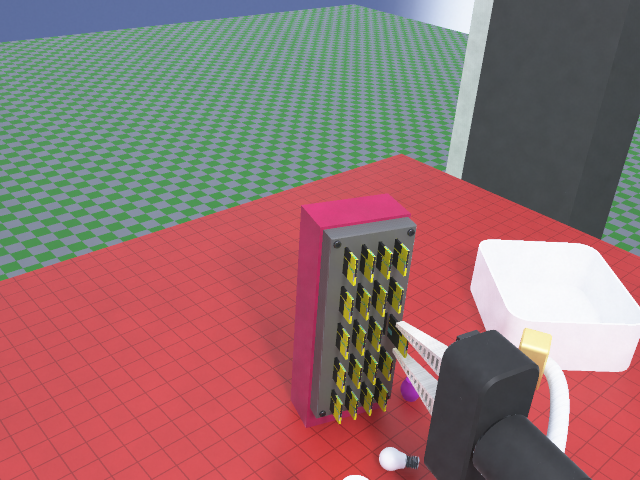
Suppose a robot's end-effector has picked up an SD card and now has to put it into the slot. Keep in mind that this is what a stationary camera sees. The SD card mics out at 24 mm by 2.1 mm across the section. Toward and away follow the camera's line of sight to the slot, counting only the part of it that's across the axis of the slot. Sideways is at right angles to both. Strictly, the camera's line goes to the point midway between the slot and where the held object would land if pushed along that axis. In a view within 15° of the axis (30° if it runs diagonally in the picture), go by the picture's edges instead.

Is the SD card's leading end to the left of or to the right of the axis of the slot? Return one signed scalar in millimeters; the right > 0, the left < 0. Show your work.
Leading end at (389, 324), slot at (385, 324)
Gap along the axis ≈ 3.2 mm
Pushed straight in, it lands at (387, 322)
Its miss has a component of 2.9 px to the right
Scale that way ≈ 1.14 px/mm
Offset = 2.9 / 1.14 = 2.5 mm
=> 2.5

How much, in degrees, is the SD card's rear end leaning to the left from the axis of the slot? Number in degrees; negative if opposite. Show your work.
Leading end at (389, 324)
30 mm back along its center line: (405, 345)
If it were straight, that would be at (406, 345)
The difference has a component of 0.3 px to the left
At about 1.19 px/mm, that's 0.3 / 1.19 = 0.3 mm
Its rear end leans asin(0.3 / 30) = 1° that way, so its leading end points to the right
=> 1
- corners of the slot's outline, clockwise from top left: (385, 313), (388, 312), (384, 335), (382, 335)
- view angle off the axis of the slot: 47°
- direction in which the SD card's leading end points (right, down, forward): [-0.38, -0.48, 0.79]
